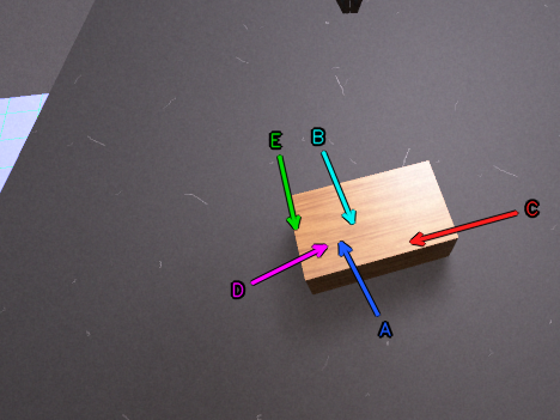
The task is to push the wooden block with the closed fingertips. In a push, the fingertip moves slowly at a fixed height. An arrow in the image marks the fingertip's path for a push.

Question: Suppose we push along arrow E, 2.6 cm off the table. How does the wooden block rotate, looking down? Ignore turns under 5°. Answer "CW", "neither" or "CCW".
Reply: CCW
